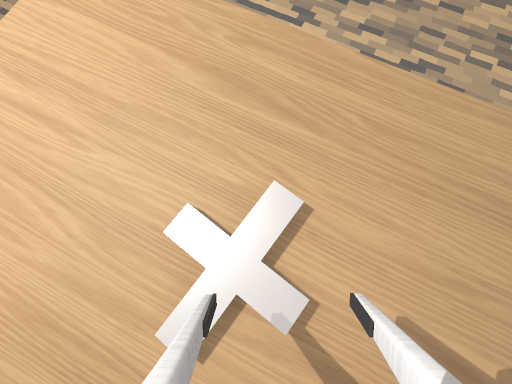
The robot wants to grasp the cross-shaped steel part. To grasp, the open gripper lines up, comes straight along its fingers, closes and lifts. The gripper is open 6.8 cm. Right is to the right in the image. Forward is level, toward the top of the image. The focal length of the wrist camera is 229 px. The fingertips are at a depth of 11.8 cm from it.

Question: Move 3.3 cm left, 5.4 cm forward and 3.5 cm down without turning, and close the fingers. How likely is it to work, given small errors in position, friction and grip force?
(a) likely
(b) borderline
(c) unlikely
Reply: c

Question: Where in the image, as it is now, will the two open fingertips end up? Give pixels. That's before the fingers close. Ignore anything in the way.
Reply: (182, 207) and (277, 206)

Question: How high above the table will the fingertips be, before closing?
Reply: 2.2 cm

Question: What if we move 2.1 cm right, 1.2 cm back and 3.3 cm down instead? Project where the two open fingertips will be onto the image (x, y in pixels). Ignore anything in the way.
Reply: (258, 307) and (365, 306)

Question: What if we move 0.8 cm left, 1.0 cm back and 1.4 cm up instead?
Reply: (192, 329) and (344, 329)
